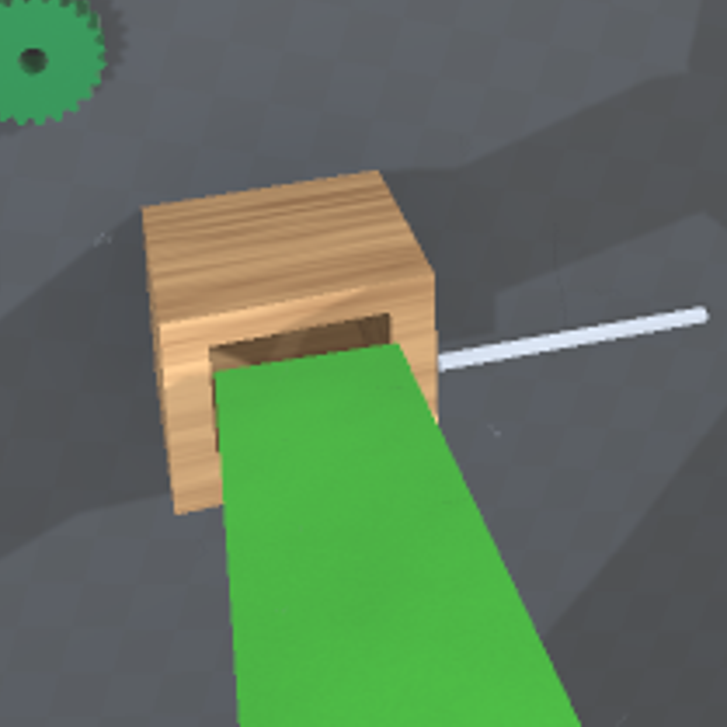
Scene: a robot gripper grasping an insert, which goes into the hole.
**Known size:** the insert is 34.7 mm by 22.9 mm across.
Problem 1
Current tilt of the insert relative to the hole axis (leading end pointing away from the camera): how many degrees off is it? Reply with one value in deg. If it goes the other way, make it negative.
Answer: +15
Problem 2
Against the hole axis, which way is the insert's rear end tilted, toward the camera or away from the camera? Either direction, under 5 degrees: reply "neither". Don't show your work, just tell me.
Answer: Toward
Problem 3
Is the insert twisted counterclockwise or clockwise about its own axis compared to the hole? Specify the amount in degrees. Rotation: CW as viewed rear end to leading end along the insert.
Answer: 0 degrees
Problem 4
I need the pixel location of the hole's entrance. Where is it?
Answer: [303, 382]
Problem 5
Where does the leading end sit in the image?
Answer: [312, 414]
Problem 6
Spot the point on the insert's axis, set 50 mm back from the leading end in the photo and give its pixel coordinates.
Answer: [345, 550]
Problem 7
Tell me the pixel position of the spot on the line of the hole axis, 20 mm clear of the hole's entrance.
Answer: [324, 448]
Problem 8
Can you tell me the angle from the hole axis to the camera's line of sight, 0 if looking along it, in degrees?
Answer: 37 degrees
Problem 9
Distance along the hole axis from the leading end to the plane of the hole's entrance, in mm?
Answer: 8 mm
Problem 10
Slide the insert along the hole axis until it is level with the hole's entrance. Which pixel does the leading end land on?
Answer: [303, 388]
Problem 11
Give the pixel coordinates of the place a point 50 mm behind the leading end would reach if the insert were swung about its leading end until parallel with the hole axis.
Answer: [375, 618]
